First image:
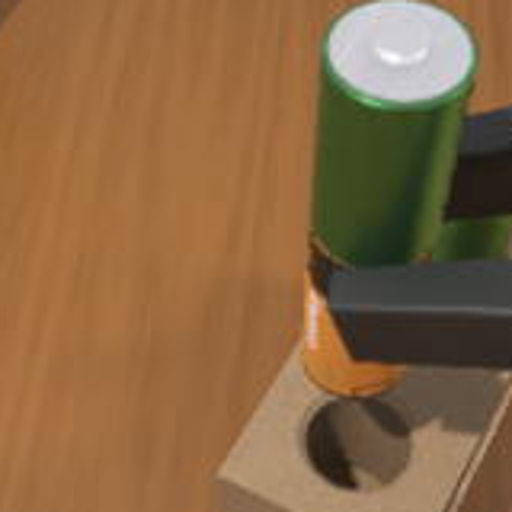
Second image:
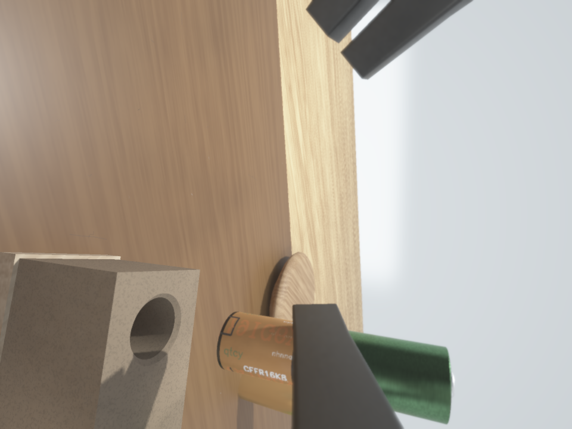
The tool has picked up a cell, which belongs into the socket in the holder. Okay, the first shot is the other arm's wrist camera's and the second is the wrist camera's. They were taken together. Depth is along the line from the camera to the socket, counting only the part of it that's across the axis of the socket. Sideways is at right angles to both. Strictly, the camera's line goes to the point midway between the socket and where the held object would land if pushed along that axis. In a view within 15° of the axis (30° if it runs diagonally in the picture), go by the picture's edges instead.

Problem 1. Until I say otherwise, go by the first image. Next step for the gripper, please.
Shift the cell 3.7 mm right. Then slide it straight in.
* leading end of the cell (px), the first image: [354, 355]
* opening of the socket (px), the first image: [359, 437]
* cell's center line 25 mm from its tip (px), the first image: [367, 265]
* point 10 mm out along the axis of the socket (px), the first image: [364, 412]
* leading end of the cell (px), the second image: [231, 339]
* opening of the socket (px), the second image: [157, 328]
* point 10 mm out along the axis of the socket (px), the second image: [180, 333]
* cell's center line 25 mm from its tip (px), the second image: [302, 354]
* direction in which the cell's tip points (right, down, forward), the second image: [-0.93, -0.04, 0.36]
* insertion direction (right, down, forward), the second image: [-0.93, -0.04, 0.36]
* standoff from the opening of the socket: 27.8 mm
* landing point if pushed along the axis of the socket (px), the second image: [165, 325]
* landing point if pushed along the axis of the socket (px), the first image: [341, 430]

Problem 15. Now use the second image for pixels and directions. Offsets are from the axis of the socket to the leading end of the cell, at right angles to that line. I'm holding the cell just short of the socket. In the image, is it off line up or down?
up

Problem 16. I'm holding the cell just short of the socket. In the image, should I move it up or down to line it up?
down
